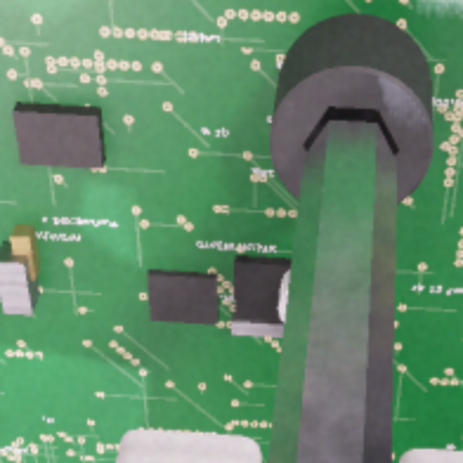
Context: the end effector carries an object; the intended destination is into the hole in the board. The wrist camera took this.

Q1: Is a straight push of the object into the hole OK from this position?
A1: Yes. It's lined up and straight, so guide it straight in.

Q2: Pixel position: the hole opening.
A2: [350, 147]

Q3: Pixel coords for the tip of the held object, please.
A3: [350, 156]

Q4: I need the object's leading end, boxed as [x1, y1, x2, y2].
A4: [313, 122, 388, 187]

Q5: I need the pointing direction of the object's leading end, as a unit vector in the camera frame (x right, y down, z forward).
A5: [0.06, -0.74, 0.67]

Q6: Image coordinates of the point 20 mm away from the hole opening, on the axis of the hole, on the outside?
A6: [343, 257]

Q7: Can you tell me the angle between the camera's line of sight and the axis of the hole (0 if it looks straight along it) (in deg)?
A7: 29

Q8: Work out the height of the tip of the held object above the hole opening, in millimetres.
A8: 2

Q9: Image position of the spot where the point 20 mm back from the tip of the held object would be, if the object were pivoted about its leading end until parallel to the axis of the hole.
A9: [343, 267]
